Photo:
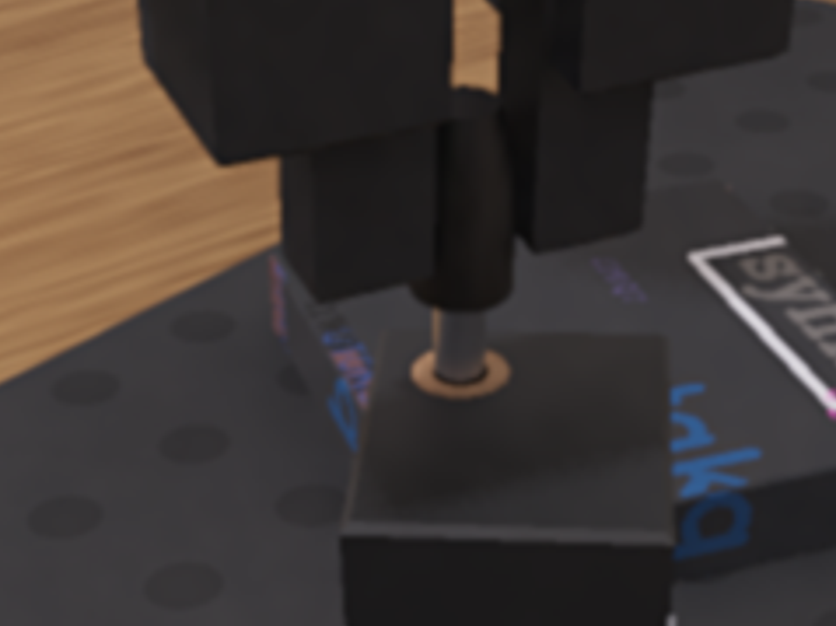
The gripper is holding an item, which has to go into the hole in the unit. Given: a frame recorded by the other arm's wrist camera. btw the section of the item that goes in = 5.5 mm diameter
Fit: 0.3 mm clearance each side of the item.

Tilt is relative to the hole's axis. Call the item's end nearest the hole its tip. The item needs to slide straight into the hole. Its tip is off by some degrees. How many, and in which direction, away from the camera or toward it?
4 degrees, away from the camera.
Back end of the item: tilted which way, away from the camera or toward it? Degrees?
Toward the camera, 4°
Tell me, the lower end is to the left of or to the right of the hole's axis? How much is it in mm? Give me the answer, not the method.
Left, 0.2 mm
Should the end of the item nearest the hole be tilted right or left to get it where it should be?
right
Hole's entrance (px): (460, 371)
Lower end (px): (458, 371)
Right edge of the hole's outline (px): (489, 371)
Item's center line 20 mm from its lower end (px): (462, 208)
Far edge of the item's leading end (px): (458, 361)
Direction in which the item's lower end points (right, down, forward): [-0.02, 0.79, 0.61]
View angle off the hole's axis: 59°
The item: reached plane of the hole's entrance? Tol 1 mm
Yes
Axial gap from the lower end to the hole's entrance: 0.3 mm
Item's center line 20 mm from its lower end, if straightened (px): (456, 201)
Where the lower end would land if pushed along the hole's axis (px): (458, 374)
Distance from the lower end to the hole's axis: 0.5 mm
